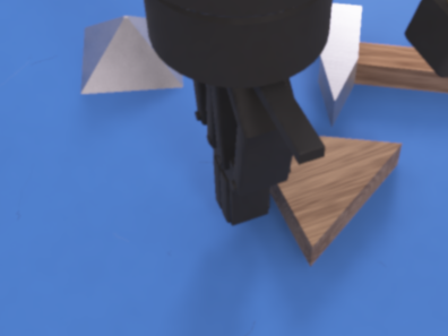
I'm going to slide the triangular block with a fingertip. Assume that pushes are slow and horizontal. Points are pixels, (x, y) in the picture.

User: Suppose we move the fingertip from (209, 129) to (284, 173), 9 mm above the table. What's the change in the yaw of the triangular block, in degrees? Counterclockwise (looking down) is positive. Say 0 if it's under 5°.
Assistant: -14
